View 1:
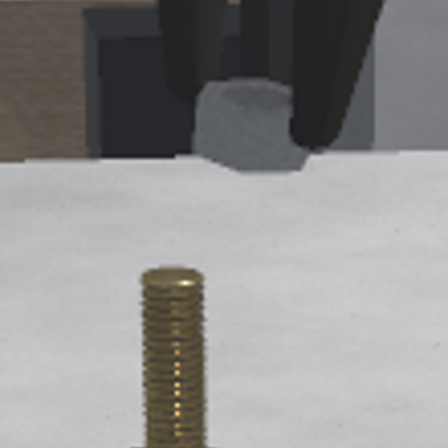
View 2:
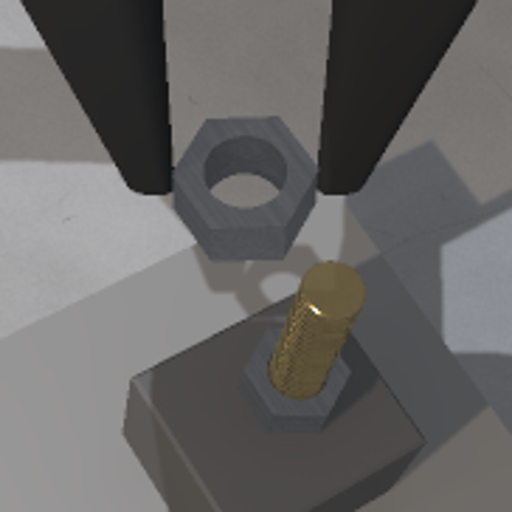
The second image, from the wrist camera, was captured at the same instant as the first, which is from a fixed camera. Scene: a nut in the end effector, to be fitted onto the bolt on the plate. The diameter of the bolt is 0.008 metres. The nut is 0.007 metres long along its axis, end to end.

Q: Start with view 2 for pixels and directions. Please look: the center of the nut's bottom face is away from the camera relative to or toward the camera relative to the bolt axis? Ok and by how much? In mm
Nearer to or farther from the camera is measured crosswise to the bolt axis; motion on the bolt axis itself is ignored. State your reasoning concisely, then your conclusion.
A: View 2: bottom at [244, 208], bolt at [334, 288]
View 1: bottom at [252, 154], bolt at [172, 274]
Let g be the gap along the axis, d the offset away from view 2's camera, and s the offset to the right in view 2
s ≈ -12.3 mm
In view 2 it looks 3.9 mm out along the axis: 0.51 g + 0.86 d + 0.07 s = 3.9
In view 1 it looks 13.7 mm out along the axis: 0.97 g - 0.12 d + 0.23 s = 13.7
Solving: g = 16.5 mm, d = -4.3 mm
Answer: Toward, 4.3 mm

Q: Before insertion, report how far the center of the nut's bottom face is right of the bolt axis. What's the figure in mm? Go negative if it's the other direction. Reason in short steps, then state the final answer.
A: Bottom at [244, 208], bolt at [334, 288]
Gap along the axis ≈ 16.6 mm
Pushed straight on, it lands at [224, 283]
Its miss has a component of 105.3 px left
Scale that way ≈ 8.55 px/mm
Offset = 105.3 / 8.55 = 12.3 mm
Answer: -12.3
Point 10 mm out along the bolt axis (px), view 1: [170, 193]
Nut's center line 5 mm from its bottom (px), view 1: [256, 113]
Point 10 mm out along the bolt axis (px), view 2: [352, 246]
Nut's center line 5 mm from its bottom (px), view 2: [245, 181]
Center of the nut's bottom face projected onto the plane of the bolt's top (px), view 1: [253, 293]

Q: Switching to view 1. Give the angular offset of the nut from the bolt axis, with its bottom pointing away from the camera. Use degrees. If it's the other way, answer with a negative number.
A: 6

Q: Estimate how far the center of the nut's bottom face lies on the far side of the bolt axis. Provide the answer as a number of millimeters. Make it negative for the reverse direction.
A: -8.7
